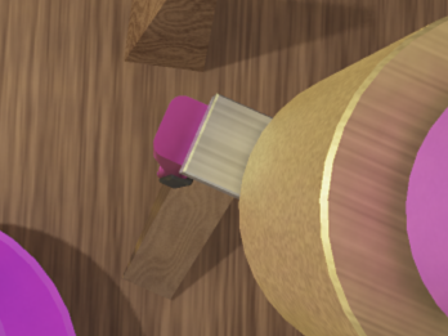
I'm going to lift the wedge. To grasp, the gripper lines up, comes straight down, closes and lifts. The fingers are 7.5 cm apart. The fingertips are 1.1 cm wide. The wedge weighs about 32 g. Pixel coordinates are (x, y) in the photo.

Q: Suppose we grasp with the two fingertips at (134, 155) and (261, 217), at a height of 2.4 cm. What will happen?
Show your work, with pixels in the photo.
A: Way in: clear.
The fingers overlap it by 2.3 cm from their tips.
Width at the pads: 2.9 cm
Once gripped, the pads press on it head-on.
Weight: about 32 g
Center of mass: (182, 215), 1.7 cm horizontally from the middle of where it's gripped
The pads can hold that.
Answer: It's held firmly, and lifts cleanly.
